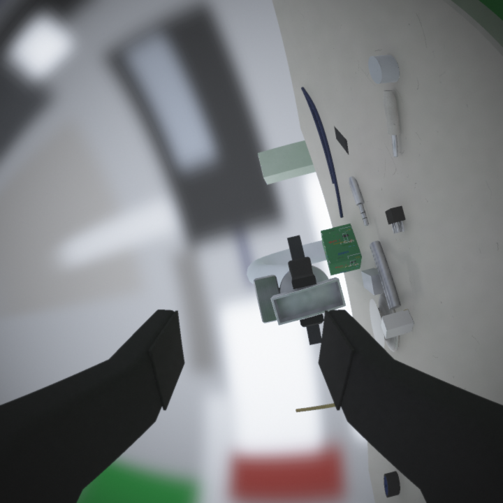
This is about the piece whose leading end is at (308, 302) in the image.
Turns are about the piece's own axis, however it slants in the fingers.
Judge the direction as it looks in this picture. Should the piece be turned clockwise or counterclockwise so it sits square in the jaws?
Clockwise
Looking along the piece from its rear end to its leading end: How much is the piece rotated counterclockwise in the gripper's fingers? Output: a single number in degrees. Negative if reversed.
-3.9
